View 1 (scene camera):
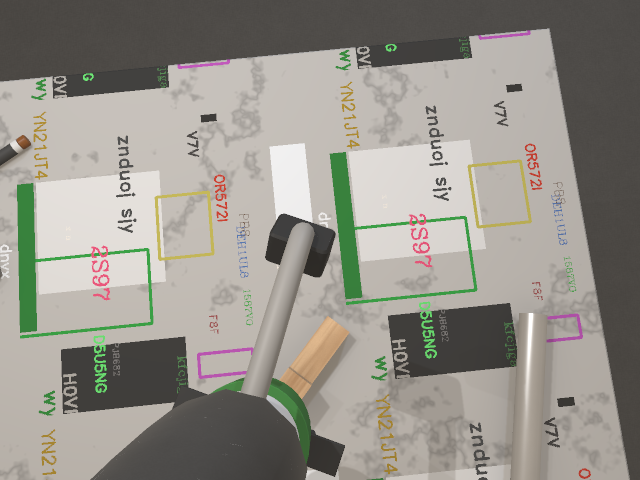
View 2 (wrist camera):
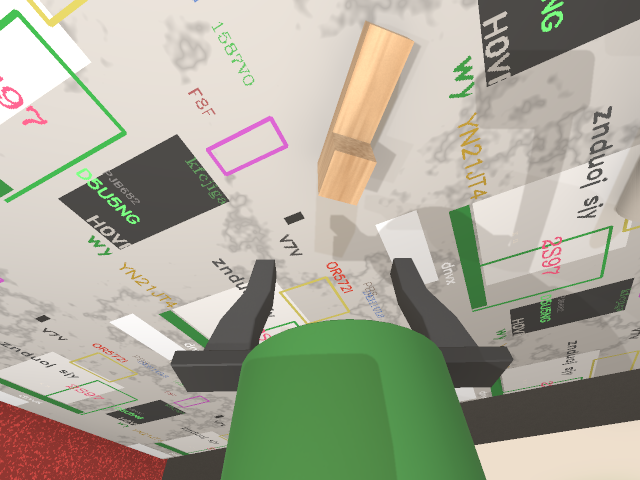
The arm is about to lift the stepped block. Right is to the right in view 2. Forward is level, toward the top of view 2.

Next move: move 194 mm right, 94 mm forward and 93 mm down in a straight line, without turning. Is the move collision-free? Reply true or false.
false
